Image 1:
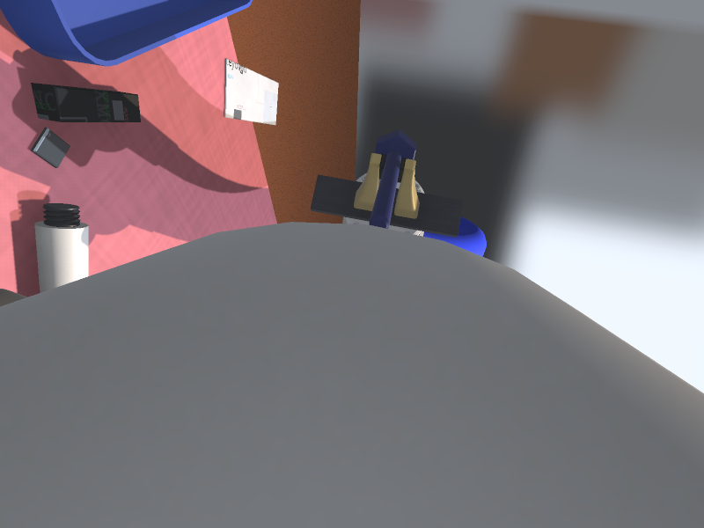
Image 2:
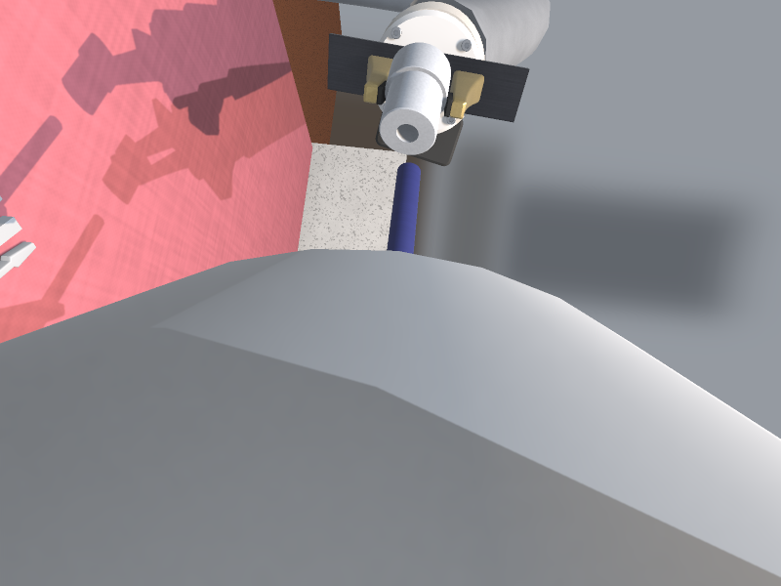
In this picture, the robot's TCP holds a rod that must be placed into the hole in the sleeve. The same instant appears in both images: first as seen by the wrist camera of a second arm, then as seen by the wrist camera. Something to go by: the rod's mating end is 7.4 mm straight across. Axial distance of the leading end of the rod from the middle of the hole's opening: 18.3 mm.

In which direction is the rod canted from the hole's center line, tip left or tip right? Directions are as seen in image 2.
Left
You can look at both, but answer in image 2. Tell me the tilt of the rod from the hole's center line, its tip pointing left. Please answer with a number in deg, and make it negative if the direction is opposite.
4
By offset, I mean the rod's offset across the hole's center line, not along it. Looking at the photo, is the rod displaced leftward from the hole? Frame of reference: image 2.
No
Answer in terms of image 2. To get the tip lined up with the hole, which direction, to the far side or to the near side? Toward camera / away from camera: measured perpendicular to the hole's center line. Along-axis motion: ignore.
Far side
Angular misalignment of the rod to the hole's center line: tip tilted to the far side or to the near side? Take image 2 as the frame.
Far side
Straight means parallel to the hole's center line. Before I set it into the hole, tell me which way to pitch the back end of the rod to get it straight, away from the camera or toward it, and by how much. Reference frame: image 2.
Away from the camera by 4°
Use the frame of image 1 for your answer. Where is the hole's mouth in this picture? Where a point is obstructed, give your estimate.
[366, 252]
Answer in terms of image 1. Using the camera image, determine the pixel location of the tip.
[378, 225]
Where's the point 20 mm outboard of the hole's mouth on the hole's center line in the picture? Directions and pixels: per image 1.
[370, 215]
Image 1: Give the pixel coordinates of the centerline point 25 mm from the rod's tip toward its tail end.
[385, 194]
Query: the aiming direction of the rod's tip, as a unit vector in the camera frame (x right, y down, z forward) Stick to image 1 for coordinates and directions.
[-0.16, 0.61, -0.78]
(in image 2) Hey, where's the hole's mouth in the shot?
[407, 133]
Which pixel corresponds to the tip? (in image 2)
[409, 169]
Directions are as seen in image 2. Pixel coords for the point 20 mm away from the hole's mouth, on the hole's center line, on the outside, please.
[397, 177]
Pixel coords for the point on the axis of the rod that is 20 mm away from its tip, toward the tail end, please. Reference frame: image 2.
[403, 218]
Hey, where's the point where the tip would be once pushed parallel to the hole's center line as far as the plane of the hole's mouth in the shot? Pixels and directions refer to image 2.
[417, 128]
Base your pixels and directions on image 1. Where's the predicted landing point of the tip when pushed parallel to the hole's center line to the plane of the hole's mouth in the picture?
[375, 260]
